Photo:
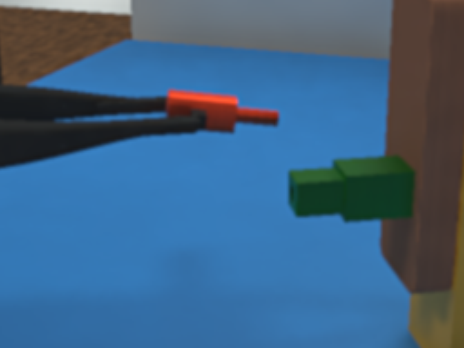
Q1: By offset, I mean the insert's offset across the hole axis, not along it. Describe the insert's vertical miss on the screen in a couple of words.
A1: Too far up
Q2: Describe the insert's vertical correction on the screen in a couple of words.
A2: Move it down
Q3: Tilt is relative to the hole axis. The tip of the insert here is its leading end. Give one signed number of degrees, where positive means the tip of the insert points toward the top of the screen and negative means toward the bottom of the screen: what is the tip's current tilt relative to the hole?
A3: -8.3
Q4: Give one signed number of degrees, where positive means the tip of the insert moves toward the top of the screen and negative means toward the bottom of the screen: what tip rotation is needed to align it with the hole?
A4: 8.3
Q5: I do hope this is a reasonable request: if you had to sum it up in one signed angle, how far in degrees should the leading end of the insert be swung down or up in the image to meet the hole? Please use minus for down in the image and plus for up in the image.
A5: +8.3°
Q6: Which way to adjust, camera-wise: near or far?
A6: Near.
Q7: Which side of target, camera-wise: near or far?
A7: Far.
